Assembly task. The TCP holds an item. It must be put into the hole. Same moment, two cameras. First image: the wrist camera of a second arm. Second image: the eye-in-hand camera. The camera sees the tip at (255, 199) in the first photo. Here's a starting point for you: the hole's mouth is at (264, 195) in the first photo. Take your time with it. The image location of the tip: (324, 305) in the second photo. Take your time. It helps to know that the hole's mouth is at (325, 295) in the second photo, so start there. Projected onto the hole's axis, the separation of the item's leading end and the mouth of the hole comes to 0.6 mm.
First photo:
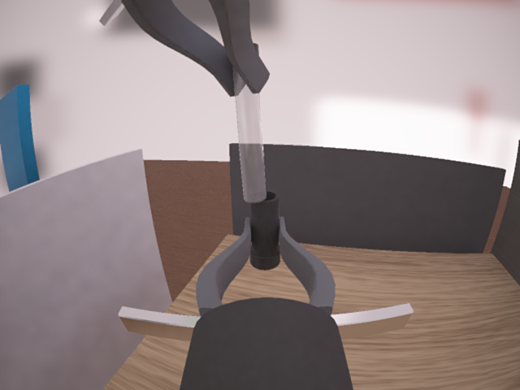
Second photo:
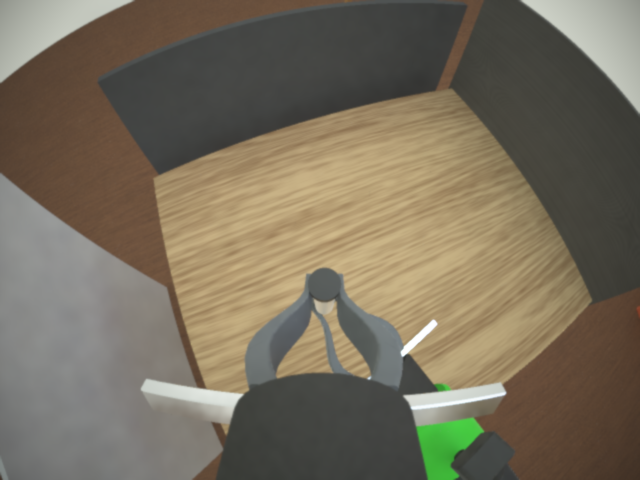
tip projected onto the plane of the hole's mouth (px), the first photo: (255, 200)
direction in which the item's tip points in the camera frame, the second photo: [0.01, 0.33, 0.94]
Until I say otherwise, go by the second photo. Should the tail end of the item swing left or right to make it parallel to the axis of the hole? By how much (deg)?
right, 4°
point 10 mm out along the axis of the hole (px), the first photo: (264, 180)
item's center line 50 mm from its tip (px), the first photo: (248, 112)
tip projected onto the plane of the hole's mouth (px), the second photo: (324, 306)
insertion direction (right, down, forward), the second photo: [-0.06, 0.33, 0.94]
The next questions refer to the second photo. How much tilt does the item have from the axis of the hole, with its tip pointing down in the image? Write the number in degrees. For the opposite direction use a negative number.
0
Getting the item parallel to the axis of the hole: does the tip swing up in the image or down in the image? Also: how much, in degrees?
0°
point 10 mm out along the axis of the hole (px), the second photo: (325, 293)
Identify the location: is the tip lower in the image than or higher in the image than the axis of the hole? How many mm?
lower, 8.4 mm
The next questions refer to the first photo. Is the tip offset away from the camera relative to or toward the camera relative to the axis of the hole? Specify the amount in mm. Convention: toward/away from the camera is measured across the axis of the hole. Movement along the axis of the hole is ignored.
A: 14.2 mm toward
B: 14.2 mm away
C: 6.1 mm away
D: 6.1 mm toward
D
